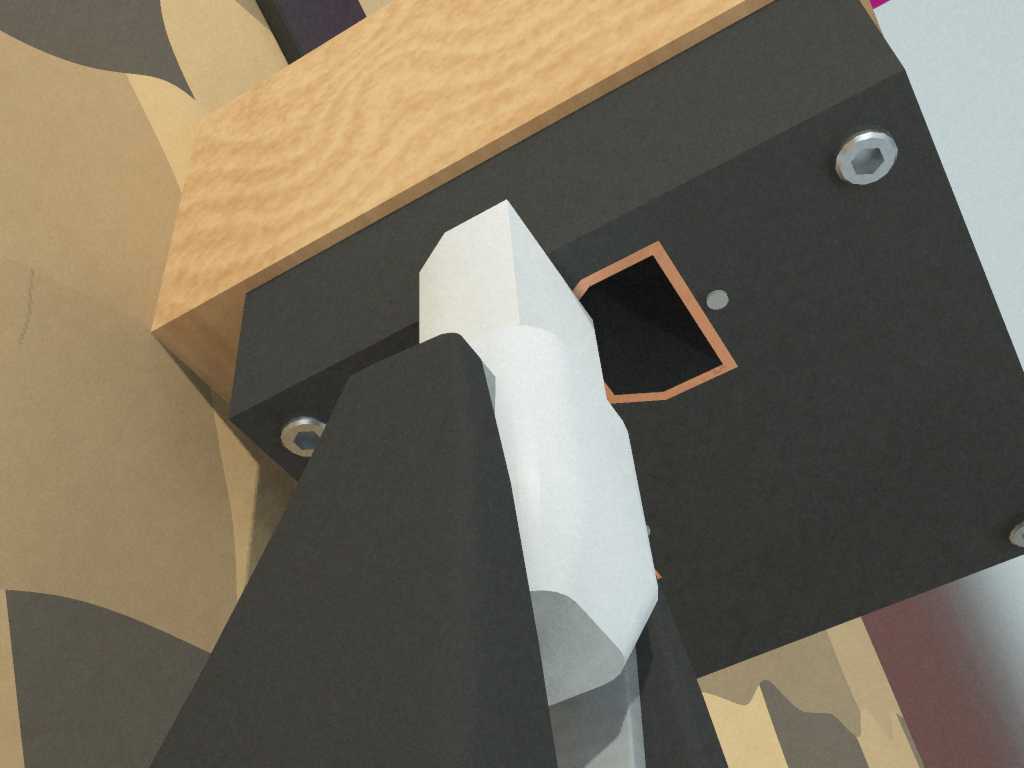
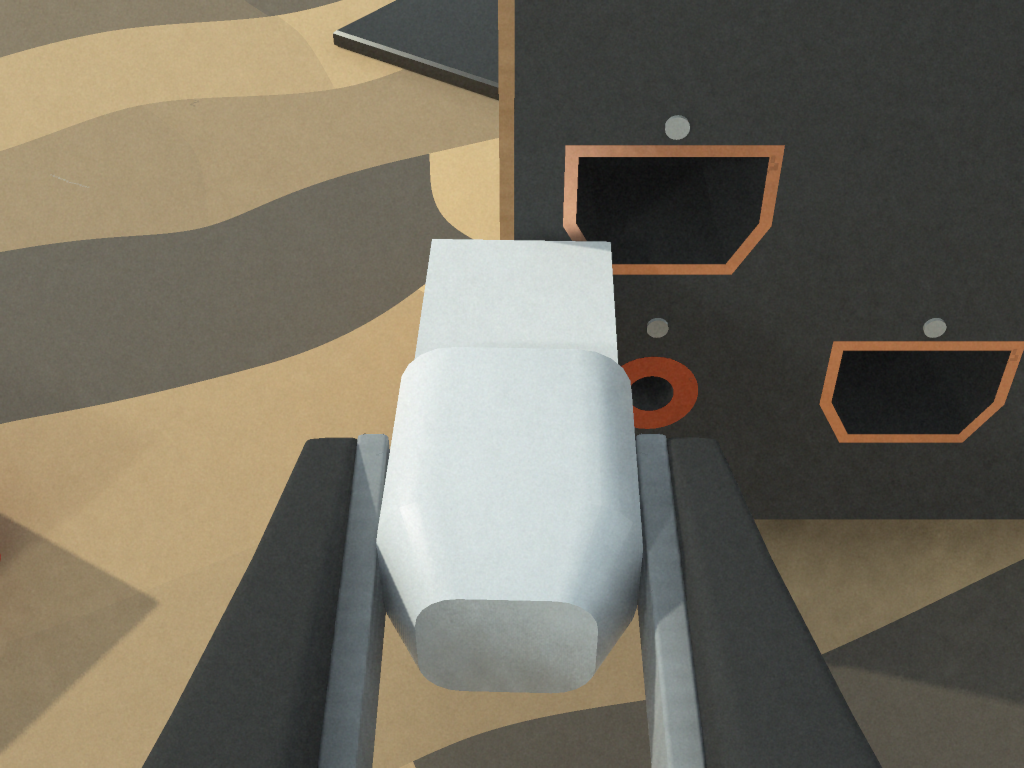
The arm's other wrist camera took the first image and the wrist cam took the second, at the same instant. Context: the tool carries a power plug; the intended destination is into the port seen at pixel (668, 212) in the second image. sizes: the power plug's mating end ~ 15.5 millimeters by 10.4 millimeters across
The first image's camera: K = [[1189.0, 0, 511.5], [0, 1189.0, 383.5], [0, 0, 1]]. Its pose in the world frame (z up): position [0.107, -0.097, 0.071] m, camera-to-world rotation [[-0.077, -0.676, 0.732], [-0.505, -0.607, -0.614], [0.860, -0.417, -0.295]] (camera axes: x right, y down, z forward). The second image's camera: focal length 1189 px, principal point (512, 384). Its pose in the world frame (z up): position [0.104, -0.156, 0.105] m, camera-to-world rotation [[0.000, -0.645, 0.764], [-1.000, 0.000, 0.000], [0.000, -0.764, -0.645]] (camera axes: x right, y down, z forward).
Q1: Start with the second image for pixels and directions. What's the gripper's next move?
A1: Move the power plug 13.5 mm right and 6.0 mm towards the camera. Then guide it straight in.
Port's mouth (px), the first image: (638, 336)
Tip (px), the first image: (501, 286)
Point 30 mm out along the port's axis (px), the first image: (699, 591)
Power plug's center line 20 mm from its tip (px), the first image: (515, 441)
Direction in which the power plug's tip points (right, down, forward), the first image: [-0.06, -0.66, 0.75]
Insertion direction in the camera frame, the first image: [-0.08, -0.68, 0.73]
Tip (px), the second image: (520, 287)
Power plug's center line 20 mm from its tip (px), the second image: (514, 439)
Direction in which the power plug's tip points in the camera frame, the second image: [0.03, -0.65, 0.76]
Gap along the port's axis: 0.4 mm
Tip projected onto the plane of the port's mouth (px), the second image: (520, 284)
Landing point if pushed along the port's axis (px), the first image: (500, 284)
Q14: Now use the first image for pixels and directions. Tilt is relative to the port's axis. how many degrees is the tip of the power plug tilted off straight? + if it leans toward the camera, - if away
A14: -2°
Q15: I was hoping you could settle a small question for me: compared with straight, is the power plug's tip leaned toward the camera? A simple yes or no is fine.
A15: No
